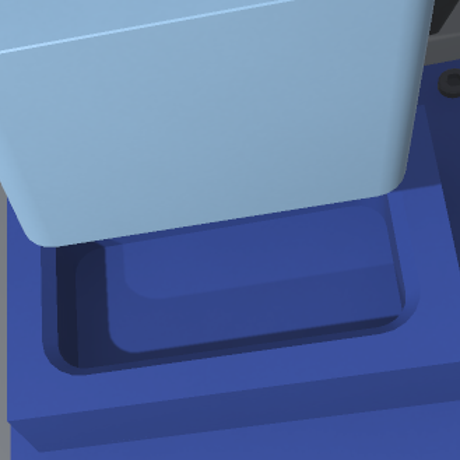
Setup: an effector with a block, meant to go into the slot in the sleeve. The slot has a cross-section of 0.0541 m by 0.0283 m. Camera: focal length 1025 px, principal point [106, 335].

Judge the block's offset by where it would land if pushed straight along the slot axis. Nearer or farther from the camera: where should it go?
nearer

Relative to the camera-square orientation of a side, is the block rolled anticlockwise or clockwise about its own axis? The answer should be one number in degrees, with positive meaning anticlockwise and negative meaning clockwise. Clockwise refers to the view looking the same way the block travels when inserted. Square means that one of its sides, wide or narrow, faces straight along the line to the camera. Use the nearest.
0

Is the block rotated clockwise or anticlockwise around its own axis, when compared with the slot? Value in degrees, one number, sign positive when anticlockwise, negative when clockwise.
2

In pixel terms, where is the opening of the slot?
[218, 260]

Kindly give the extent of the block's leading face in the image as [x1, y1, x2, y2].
[15, 31, 412, 252]

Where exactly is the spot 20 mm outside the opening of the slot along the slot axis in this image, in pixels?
[196, 194]

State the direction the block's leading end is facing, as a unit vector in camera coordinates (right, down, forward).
[0.17, 0.41, 0.90]

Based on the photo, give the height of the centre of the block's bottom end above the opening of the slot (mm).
19.7 mm

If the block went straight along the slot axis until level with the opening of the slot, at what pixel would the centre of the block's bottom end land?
[222, 210]

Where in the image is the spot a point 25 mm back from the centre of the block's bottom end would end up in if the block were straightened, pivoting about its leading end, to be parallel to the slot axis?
[167, 23]
